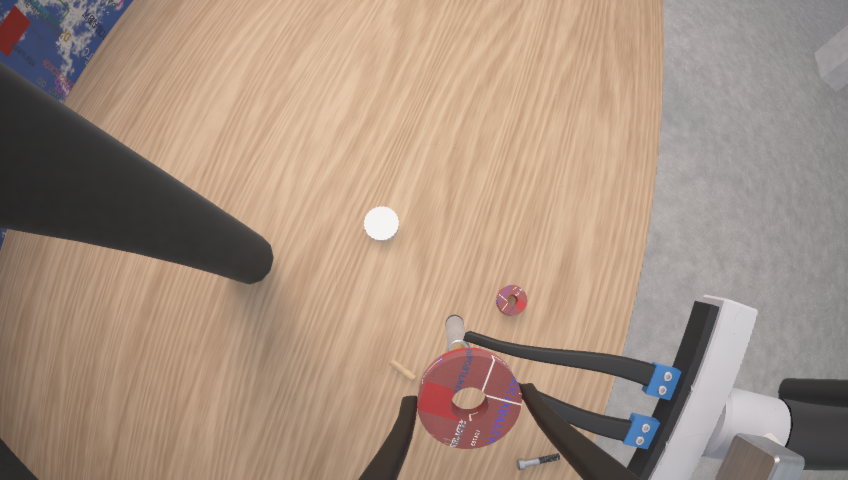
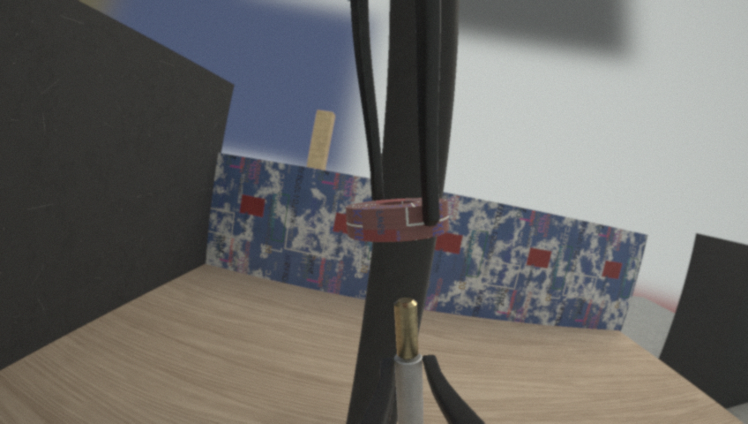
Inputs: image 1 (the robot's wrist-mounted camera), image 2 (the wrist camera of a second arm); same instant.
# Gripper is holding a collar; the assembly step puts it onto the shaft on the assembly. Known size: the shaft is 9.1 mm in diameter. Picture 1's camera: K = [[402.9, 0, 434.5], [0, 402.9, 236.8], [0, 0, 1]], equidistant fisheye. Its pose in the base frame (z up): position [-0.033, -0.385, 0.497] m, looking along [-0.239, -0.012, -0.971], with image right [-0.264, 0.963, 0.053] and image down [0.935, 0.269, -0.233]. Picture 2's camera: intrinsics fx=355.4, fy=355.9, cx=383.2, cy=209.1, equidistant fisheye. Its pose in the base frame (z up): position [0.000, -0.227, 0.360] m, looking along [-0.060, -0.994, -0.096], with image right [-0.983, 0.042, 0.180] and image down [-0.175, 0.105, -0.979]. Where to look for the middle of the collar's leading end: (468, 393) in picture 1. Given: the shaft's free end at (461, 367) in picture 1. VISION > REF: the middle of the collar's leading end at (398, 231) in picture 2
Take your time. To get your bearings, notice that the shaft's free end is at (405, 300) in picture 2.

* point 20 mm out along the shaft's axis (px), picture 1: (464, 382)
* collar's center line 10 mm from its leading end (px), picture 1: (469, 403)
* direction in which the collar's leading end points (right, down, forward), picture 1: [0.02, 0.00, 1.00]
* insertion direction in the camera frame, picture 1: [0.01, 0.00, 1.00]
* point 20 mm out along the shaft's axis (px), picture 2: (402, 251)
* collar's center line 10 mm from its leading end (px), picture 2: (396, 205)
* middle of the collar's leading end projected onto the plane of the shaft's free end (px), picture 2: (402, 301)
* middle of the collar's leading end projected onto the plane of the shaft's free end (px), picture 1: (463, 370)
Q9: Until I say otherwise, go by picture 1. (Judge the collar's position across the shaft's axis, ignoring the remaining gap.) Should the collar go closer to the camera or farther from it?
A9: Closer
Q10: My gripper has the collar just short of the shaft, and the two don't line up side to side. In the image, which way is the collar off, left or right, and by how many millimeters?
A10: Right, 1 mm
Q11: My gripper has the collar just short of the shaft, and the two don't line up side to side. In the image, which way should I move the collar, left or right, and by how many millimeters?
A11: Left, 1 mm
